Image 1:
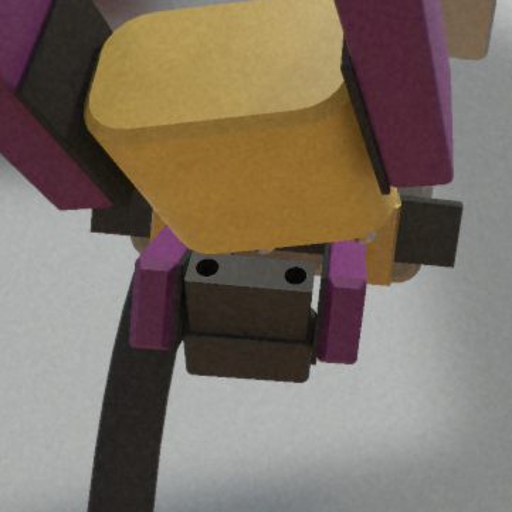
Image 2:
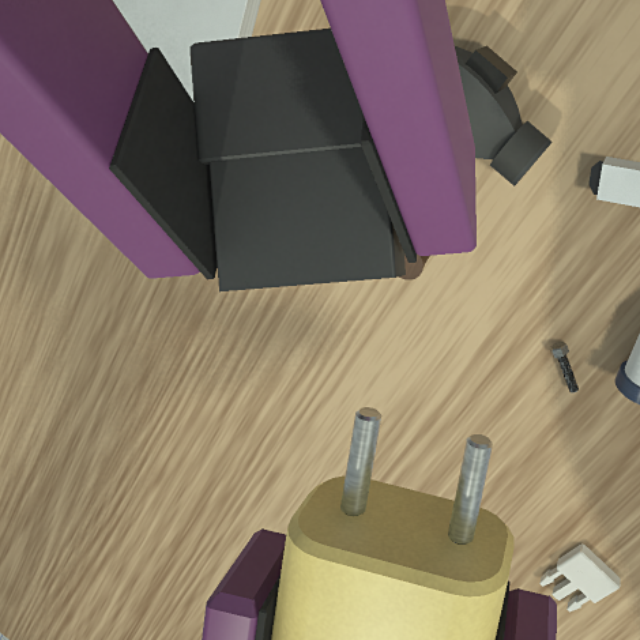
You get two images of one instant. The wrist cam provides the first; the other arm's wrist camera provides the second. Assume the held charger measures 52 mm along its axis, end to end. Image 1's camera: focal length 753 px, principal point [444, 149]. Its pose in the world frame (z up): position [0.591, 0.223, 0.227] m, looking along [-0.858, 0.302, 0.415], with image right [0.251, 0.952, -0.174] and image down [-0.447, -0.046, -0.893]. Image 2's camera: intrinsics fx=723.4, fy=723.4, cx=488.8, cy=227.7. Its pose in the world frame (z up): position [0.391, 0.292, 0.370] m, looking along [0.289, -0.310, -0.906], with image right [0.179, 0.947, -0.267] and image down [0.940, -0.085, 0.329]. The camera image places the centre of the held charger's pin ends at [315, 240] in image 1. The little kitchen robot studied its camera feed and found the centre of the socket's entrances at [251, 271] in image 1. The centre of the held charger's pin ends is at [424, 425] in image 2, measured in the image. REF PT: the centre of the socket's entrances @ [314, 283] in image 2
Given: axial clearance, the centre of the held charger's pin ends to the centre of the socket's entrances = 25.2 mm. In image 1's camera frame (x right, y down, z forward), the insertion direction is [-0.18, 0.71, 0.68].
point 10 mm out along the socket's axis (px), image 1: [252, 243]
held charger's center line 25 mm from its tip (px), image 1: [278, 167]
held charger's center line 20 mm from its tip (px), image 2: [404, 532]
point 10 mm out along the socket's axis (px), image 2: [319, 348]
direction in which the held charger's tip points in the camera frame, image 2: [0.18, -0.96, -0.20]
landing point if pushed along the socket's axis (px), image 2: [411, 272]
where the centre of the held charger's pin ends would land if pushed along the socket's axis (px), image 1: [307, 314]
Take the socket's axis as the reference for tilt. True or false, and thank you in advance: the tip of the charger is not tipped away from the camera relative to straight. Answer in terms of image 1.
False
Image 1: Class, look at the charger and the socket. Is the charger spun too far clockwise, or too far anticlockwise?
anticlockwise
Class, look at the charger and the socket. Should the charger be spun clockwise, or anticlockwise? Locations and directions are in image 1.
clockwise
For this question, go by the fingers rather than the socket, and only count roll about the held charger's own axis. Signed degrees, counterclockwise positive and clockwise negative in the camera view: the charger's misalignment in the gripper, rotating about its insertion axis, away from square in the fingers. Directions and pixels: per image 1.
3°
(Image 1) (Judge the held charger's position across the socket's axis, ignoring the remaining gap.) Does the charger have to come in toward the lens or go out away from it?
out
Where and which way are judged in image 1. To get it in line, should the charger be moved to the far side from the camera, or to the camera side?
To the far side from the camera, 11.0 mm.
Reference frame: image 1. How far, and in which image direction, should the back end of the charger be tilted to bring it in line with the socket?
17° to the right
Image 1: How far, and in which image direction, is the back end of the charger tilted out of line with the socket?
17° to the left
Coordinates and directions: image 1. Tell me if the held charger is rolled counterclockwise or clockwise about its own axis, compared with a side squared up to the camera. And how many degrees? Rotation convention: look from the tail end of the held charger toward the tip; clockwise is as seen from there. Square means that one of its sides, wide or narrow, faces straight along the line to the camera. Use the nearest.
26° clockwise
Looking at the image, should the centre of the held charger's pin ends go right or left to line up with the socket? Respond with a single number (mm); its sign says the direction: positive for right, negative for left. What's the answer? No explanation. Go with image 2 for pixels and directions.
-15.3
